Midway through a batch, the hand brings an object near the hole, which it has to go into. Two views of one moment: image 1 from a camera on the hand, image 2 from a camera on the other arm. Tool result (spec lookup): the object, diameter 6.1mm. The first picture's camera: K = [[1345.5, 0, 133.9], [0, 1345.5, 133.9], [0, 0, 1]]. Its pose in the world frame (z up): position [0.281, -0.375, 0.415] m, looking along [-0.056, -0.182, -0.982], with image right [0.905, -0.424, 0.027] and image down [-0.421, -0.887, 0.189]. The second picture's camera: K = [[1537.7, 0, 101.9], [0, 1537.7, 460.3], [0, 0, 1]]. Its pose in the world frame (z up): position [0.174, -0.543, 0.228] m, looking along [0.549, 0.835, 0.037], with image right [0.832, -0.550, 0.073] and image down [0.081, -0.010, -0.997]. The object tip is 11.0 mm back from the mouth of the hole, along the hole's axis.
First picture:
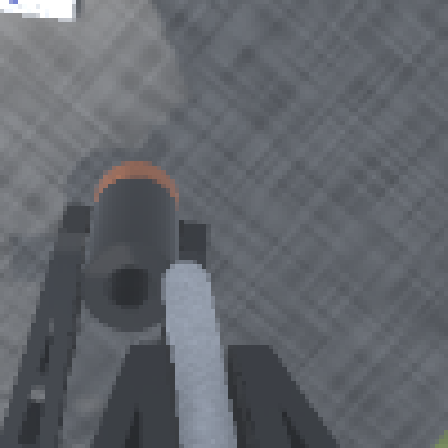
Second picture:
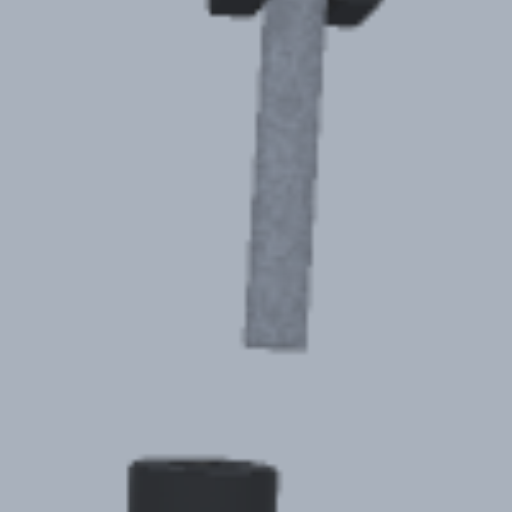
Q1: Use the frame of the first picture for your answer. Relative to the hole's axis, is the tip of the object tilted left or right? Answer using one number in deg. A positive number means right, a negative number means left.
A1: -2

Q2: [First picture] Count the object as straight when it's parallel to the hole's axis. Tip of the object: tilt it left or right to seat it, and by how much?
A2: Right by 2°

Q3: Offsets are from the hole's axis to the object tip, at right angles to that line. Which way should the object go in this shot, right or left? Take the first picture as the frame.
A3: It should go left.

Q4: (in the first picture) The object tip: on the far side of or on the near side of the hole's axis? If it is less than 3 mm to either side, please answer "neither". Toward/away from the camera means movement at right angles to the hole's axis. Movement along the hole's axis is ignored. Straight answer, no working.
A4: Near side

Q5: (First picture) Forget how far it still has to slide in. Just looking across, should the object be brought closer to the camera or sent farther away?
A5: farther away

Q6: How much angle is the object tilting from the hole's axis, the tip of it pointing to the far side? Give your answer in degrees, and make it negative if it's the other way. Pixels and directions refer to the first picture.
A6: 5
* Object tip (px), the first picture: [186, 283]
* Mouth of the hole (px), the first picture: [130, 288]
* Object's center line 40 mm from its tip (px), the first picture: [202, 415]
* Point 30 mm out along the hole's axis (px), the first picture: [121, 394]
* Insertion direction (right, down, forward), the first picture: [0.03, -0.31, 0.95]
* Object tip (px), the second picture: [274, 347]
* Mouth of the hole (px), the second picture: [204, 464]
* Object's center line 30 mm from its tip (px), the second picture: [293, 38]
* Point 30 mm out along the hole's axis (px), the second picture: [217, 138]
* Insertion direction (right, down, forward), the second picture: [-0.04, 0.99, 0.10]
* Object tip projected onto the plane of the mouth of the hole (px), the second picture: [269, 459]
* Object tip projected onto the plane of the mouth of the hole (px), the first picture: [185, 250]
